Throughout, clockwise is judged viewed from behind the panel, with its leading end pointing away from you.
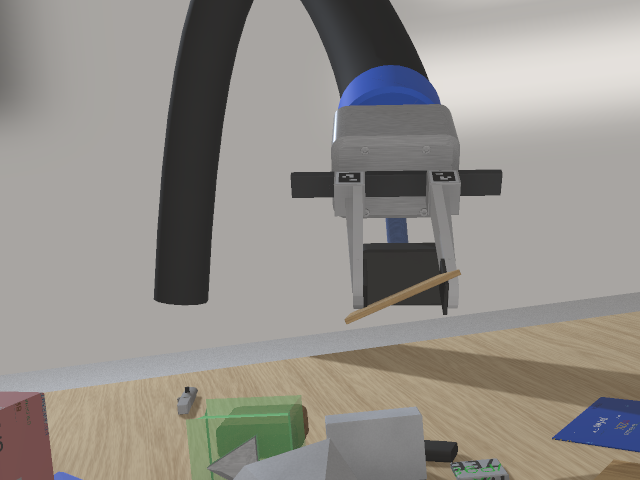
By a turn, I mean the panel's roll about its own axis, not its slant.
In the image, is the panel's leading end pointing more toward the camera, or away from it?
Toward

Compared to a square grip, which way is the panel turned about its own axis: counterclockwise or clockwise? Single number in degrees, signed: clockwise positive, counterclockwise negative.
23.4
